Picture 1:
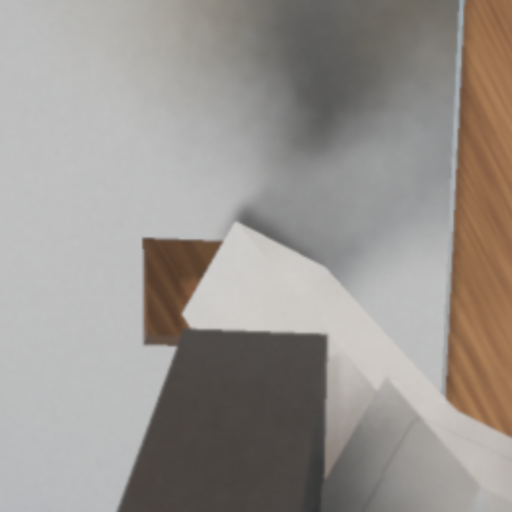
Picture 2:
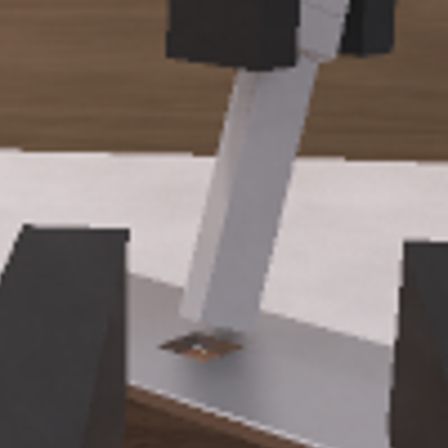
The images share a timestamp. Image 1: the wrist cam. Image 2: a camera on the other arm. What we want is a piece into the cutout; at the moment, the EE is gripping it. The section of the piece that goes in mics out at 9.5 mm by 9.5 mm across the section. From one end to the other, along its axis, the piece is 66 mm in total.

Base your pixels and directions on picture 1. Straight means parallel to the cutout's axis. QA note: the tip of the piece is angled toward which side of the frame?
Left

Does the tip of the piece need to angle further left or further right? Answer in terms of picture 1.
Further right

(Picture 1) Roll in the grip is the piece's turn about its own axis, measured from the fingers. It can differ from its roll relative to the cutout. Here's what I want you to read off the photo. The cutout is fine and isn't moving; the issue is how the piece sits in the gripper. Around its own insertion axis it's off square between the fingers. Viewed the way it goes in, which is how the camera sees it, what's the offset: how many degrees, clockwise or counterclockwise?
30 degrees clockwise

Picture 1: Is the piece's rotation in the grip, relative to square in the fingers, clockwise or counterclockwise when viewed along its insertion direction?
Clockwise

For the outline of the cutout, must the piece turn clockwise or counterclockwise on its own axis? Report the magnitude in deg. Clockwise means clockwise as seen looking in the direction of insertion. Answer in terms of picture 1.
Counterclockwise, 30°

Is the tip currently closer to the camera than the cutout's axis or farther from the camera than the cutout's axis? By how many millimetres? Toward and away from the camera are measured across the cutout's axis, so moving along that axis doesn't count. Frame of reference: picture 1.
Closer, 2.7 mm

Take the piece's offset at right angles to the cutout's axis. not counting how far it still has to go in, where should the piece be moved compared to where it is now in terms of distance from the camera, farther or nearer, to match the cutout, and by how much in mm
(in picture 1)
farther, 2.7 mm

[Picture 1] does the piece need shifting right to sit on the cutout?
no

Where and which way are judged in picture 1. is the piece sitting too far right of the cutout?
yes
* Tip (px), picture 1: (254, 290)
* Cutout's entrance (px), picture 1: (199, 294)
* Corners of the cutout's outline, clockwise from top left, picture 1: (142, 237), (256, 242), (255, 349), (143, 345)
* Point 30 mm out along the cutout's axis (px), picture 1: (154, 418)
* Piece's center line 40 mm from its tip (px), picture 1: (388, 463)
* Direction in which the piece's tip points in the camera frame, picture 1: [-0.31, -0.32, 0.90]
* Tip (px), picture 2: (215, 324)
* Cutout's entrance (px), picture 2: (200, 346)
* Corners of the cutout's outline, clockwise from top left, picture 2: (155, 346), (196, 331), (245, 346), (204, 362)
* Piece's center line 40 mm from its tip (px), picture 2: (273, 85)
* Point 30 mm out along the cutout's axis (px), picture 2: (206, 162)
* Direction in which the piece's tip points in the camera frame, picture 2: [-0.24, 0.97, 0.00]
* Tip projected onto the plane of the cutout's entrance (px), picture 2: (214, 337)
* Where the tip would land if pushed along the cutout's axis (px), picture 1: (256, 282)
